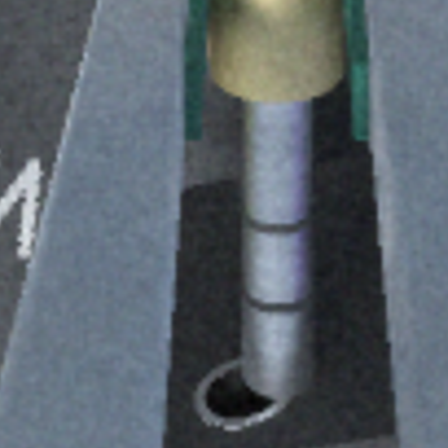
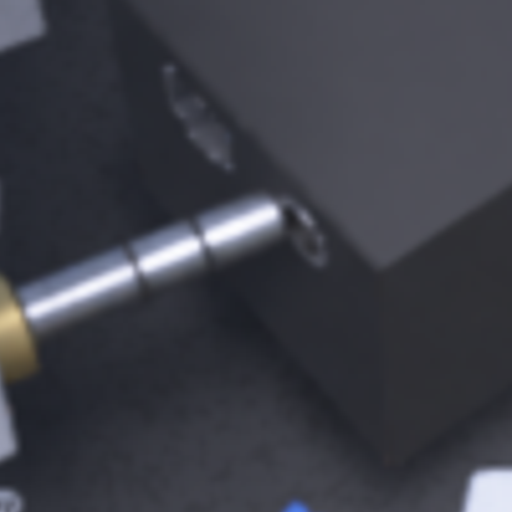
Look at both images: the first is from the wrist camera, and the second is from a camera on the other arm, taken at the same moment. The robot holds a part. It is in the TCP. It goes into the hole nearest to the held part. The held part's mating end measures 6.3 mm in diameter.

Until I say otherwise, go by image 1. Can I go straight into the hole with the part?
No. Tilt the part's tail end 10° left and 3° away from the camera, pivoting on its tip. Shift the part 3.2 mm left and 0.8 mm away from the camera. Then push it straight in.
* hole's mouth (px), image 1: (244, 391)
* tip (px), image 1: (280, 381)
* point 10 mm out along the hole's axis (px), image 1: (221, 290)
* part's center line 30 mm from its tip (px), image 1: (277, 66)
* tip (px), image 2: (279, 213)
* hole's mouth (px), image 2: (301, 230)
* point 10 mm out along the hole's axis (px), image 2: (225, 279)
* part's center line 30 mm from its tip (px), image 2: (18, 321)
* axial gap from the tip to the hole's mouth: 0.6 mm
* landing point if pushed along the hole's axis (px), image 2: (284, 210)
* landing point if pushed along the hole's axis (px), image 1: (281, 387)

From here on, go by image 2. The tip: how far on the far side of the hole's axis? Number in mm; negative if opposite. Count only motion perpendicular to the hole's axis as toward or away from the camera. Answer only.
1.5

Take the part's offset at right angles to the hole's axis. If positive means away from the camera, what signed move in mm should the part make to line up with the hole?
-1.5 mm

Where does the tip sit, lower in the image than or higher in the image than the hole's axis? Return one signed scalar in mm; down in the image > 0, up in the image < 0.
-2.9

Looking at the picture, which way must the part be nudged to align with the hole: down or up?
Down
